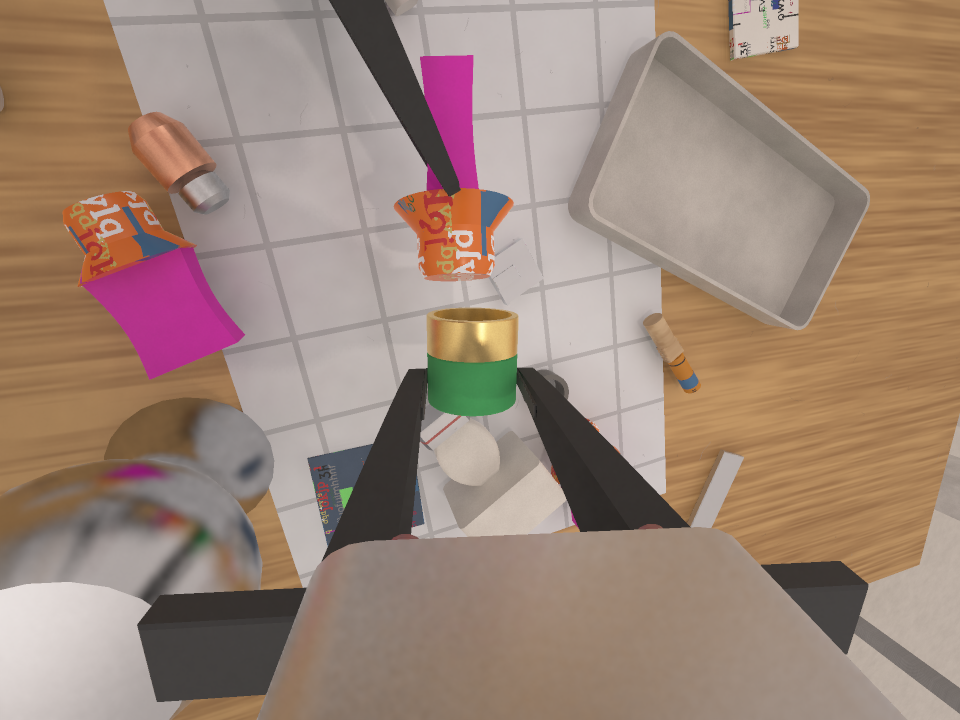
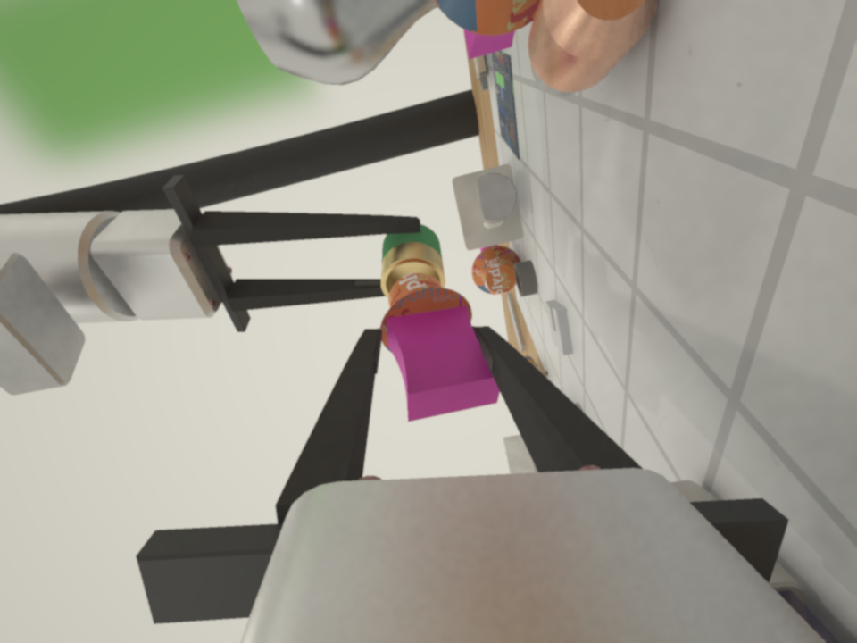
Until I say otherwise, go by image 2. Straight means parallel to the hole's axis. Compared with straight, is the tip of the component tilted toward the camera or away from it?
The tip is tilted 2° away from the camera.
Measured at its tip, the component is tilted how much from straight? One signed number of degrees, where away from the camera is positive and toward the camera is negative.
+2°
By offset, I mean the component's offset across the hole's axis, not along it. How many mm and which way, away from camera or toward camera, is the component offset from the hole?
6.1 mm toward the camera.
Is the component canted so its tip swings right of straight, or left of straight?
Left
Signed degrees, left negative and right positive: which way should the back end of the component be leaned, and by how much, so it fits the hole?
-11°
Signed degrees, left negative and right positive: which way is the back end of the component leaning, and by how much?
+11°
